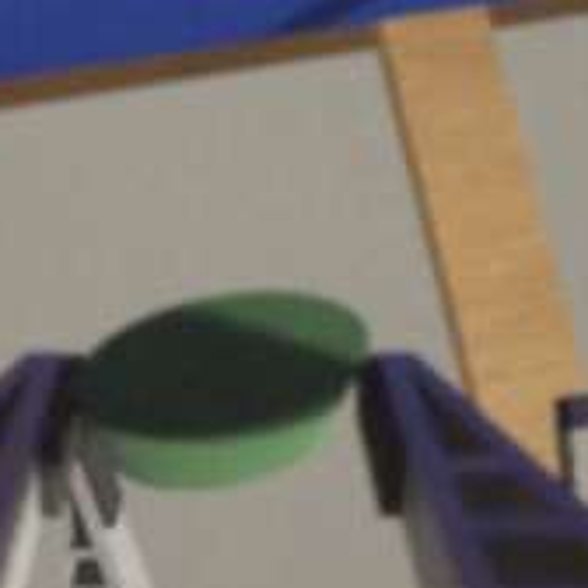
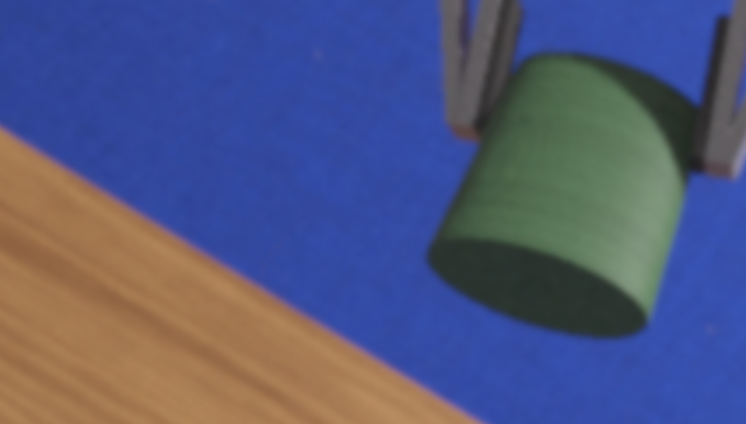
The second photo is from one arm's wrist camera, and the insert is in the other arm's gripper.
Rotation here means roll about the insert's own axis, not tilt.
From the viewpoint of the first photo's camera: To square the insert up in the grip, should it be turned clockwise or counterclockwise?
Clockwise
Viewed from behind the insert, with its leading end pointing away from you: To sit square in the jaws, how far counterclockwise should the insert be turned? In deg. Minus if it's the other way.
-11.6
